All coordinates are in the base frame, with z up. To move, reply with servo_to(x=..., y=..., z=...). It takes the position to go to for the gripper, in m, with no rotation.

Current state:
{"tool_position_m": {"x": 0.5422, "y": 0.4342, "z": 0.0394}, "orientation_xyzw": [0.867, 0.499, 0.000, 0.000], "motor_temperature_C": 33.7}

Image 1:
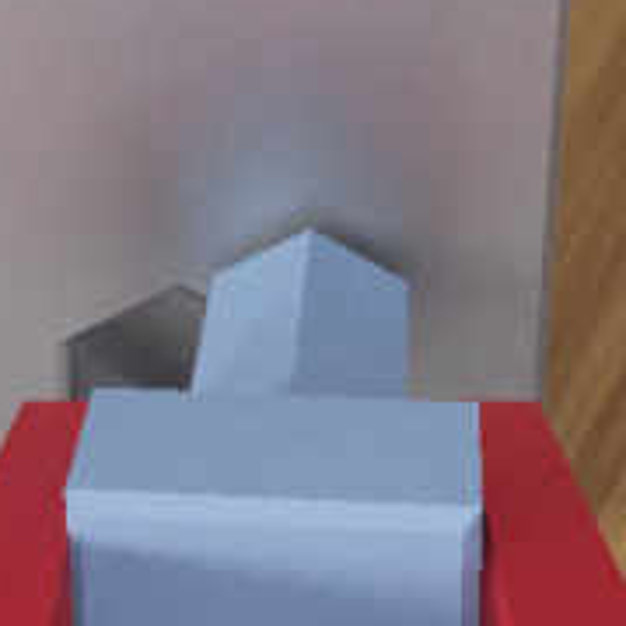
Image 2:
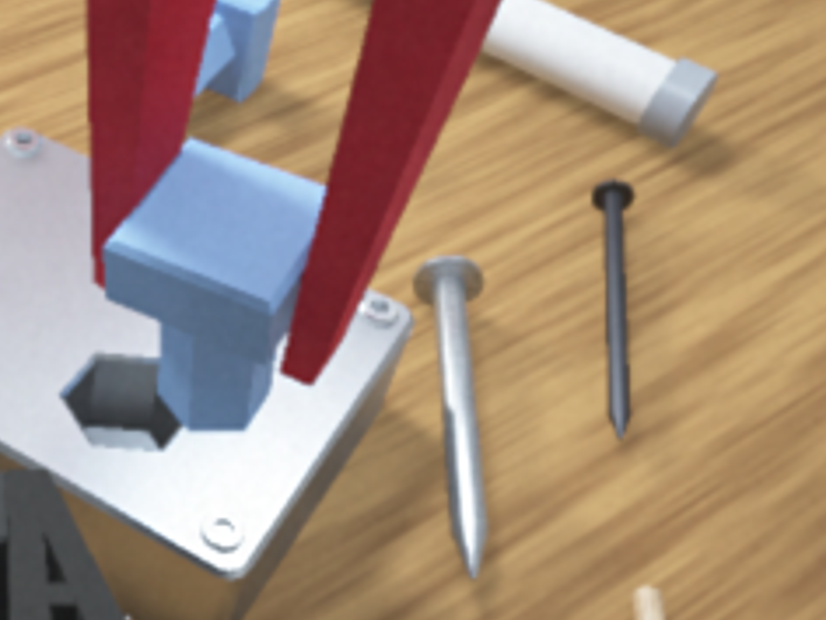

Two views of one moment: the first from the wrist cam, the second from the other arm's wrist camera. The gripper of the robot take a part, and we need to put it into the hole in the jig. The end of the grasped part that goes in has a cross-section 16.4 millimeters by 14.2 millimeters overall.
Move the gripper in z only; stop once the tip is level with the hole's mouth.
servo_to(x=0.5422, y=0.4342, z=0.0384)
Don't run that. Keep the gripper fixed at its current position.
servo_to(x=0.5422, y=0.4342, z=0.0394)
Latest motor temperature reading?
33.7 C
